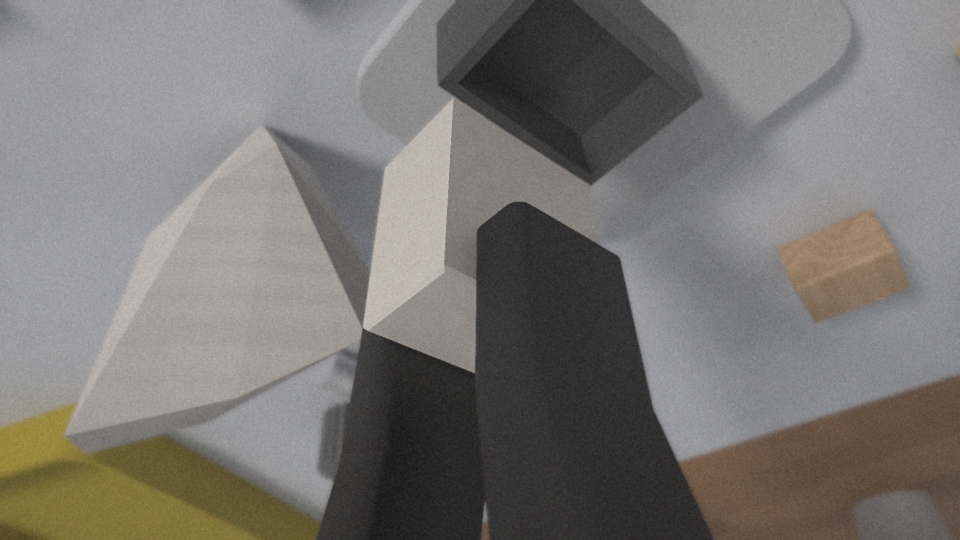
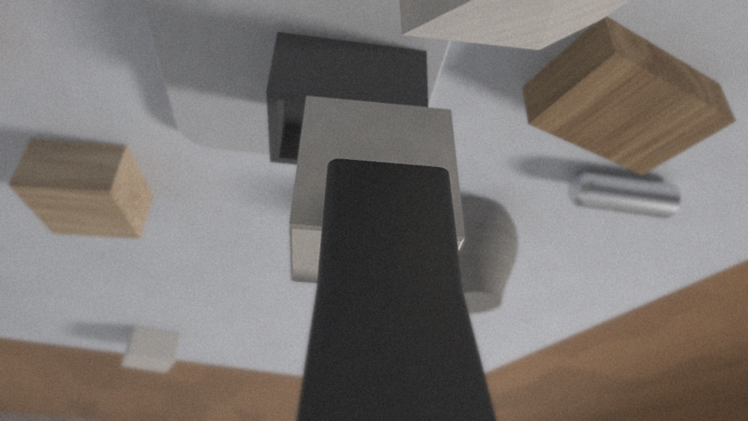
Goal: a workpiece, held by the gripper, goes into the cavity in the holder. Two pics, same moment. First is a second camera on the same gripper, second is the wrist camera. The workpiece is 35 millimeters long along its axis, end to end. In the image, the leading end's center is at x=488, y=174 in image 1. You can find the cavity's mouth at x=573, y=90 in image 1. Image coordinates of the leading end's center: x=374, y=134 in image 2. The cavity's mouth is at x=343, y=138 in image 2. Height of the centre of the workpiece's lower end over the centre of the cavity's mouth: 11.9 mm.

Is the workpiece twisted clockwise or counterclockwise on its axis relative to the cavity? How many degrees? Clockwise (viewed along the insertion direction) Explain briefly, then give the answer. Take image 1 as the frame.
Across its leading end, its midline runs from x=420, y=134 to x=549, y=210
Matched to the cavity, that would run from x=421, y=132 to x=548, y=211
So it's rolled about 1° counterclockwise
So: 1 degree counterclockwise
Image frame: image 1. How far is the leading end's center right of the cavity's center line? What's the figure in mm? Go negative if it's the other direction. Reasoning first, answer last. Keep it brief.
Leading end at x=488, y=174, cavity at x=573, y=90
Gap along the axis ≈ 11.9 mm
Pushed straight in, it lands at x=485, y=133
Its miss has a component of 93.4 px left
Scale that way ≈ 5.37 px/mm
Offset = 93.4 / 5.37 = 17.4 mm
So: -17.4
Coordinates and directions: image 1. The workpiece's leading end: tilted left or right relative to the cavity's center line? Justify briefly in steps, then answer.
Leading end at x=488, y=174
10 mm back along its center line: x=488, y=216
If it were straight, that would be at x=492, y=213
The difference has a component of 4.3 px left
At about 5.82 px/mm, that's 4.3 / 5.82 = 0.7 mm
Its back end leans asin(0.7 / 10) = 4° that way, so its leading end points right
So: right
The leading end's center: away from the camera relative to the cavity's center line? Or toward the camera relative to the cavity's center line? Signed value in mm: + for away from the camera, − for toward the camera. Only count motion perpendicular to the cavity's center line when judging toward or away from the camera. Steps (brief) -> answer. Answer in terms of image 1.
Image 1: leading end at x=488, y=174, cavity at x=573, y=90
Image 2: leading end at x=374, y=134, cavity at x=343, y=138
Let g be the gap along the axis, d the offset away from image 1's camera, and s the offset to the right in image 1
s ≈ -17.4 mm
In image 1 it looks 10.2 mm out along the axis: 0.59 g + 0.8 d + 0.09 s = 10.2
In image 2 it looks -1.5 mm out along the axis: 0.77 g - 0.42 d + 0.48 s = -1.5
Solving: g = 12.1 mm, d = 5.8 mm
So: 5.8
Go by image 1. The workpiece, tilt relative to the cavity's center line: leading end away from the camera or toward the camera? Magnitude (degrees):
3 degrees toward
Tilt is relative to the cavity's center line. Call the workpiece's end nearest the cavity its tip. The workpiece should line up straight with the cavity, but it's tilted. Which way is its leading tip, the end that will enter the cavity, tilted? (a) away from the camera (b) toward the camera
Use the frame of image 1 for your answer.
b
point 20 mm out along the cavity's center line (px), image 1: x=590, y=162
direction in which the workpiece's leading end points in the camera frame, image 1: [0.01, -0.80, 0.60]
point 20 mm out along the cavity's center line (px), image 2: x=338, y=200
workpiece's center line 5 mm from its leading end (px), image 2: x=373, y=149
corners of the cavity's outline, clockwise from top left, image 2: x=277, y=99, x=416, y=115, x=399, y=170, x=278, y=157
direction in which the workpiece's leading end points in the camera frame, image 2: [0.01, -0.80, 0.60]
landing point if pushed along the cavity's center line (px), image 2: x=375, y=95
